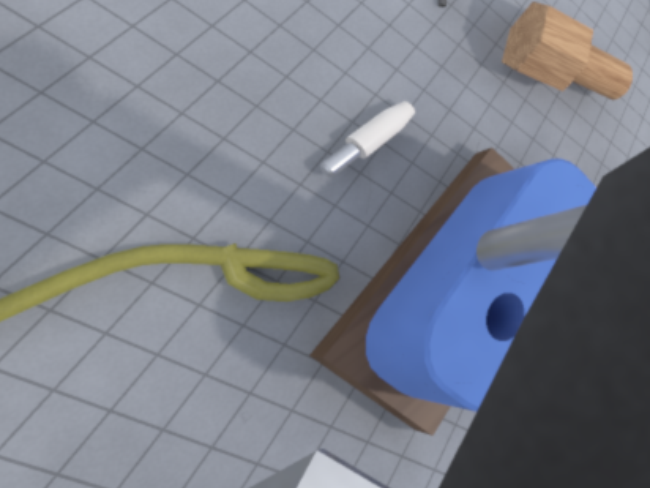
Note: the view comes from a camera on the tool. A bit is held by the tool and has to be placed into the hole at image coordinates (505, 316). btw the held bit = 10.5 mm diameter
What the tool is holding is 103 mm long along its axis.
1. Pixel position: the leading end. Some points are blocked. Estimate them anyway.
(492,250)
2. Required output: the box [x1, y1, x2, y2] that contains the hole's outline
[486, 292, 524, 341]
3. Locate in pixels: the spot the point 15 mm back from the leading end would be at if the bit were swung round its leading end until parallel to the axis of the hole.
(523,246)
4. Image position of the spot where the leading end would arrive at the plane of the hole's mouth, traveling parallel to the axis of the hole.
(488,250)
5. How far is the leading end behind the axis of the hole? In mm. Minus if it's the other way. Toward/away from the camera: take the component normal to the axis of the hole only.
-6
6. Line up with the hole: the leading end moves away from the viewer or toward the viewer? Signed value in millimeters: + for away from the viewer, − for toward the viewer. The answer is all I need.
6
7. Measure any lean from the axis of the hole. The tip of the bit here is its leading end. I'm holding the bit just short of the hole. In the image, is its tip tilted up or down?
Down
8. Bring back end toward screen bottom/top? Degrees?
Toward screen bottom, 3°
